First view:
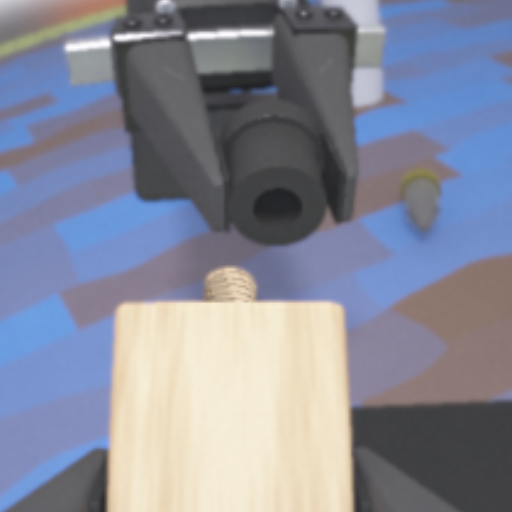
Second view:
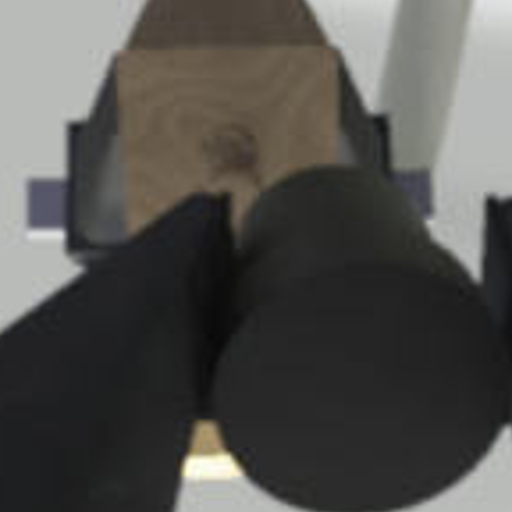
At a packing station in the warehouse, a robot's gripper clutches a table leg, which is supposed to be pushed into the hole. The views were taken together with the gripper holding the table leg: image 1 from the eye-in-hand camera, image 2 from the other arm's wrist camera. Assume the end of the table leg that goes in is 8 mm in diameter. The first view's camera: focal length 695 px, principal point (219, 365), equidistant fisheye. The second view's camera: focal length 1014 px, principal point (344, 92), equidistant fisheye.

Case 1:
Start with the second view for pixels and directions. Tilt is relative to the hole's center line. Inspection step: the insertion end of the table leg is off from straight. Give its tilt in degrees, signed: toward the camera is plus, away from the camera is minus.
-6.5°
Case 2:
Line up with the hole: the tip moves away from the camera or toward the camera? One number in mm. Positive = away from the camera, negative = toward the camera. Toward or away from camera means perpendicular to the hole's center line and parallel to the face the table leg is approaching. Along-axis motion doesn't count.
-4
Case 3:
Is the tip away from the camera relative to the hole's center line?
Yes
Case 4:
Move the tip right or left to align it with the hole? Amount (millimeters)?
10 mm right
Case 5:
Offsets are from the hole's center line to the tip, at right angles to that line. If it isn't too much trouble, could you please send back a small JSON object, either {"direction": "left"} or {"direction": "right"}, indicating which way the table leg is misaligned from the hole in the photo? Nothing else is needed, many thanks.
{"direction": "left"}
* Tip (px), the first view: (229, 284)
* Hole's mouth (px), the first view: (277, 208)
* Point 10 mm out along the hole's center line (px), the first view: (281, 241)
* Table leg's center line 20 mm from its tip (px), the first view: (230, 396)
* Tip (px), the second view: (231, 206)
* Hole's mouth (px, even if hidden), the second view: (331, 259)
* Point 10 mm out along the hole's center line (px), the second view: (321, 217)
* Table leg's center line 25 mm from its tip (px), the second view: (228, 121)
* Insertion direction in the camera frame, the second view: [0.11, 0.26, -0.96]
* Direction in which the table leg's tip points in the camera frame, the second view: [0.12, 0.37, -0.92]
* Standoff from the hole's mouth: 27 mm
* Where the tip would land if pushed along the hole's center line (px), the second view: (233, 314)
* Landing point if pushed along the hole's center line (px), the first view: (228, 184)
